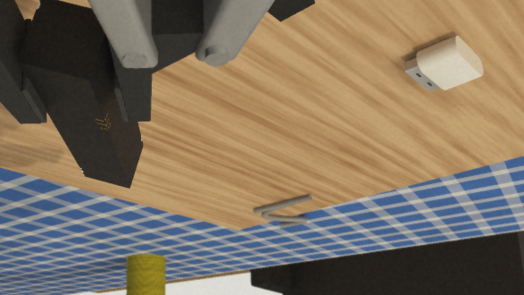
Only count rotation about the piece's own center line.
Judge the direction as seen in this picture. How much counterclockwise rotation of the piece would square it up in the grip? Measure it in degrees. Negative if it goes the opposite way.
+17
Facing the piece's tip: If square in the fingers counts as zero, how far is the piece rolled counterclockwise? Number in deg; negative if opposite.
+17
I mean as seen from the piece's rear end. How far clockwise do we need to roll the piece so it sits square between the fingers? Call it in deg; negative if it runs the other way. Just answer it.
-17
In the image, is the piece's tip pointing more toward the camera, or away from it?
away
